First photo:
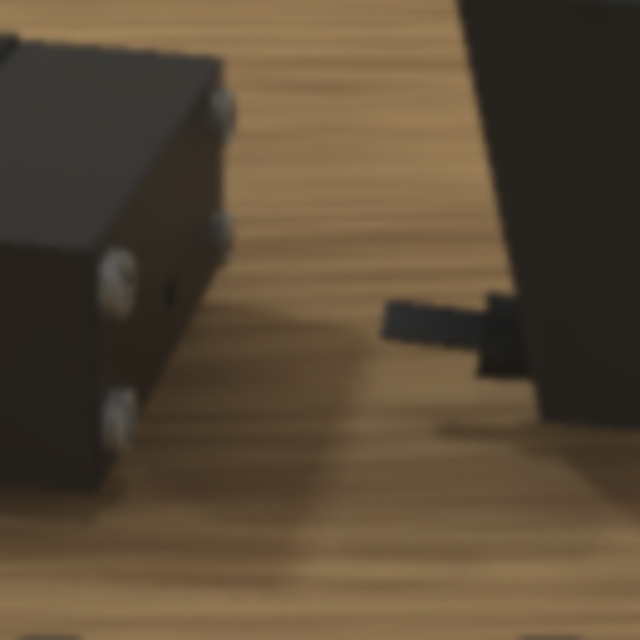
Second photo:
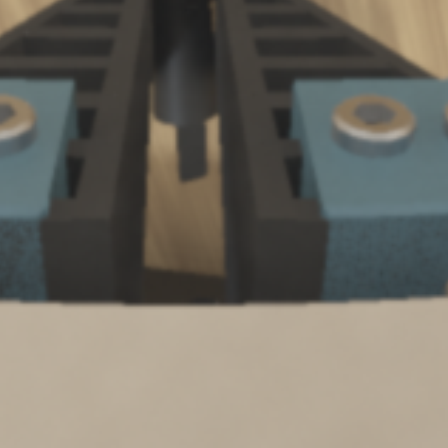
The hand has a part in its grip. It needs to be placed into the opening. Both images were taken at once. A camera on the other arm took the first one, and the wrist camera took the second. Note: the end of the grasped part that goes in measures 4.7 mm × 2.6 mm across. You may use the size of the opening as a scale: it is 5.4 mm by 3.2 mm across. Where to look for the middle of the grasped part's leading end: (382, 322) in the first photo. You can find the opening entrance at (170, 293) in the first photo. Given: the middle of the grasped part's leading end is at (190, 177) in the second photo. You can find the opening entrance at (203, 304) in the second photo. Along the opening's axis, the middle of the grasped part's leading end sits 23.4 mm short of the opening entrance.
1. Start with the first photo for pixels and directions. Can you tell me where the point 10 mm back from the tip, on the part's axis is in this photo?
(472, 333)

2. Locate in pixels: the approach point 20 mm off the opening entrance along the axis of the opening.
(349, 311)

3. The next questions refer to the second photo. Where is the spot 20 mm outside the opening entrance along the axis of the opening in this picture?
(202, 204)

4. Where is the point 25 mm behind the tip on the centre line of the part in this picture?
(182, 21)

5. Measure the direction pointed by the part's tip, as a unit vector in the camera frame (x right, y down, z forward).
[0.05, 0.94, 0.33]

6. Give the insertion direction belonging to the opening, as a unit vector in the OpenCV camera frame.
[0.02, 0.93, 0.37]

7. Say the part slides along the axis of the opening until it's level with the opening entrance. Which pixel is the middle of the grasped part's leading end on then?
(192, 295)

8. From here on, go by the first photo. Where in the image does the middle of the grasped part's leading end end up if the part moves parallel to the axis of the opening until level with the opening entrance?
(175, 301)

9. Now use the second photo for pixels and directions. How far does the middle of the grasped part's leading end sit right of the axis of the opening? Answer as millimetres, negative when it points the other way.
-2

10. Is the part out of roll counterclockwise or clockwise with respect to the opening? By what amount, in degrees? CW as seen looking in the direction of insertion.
Can't tell exactly from this view: probably between 29° counterclockwise and 61° counterclockwise. I'd look again from closer, or from another side.

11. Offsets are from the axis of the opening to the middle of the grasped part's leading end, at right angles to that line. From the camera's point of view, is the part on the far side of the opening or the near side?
The far side

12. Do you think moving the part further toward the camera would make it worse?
No

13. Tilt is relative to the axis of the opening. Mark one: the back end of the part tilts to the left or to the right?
left

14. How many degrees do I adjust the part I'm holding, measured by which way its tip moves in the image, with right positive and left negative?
-2°

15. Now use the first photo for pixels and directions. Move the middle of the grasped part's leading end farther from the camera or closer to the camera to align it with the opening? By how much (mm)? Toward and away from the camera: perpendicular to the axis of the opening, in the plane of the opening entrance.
closer, 3 mm
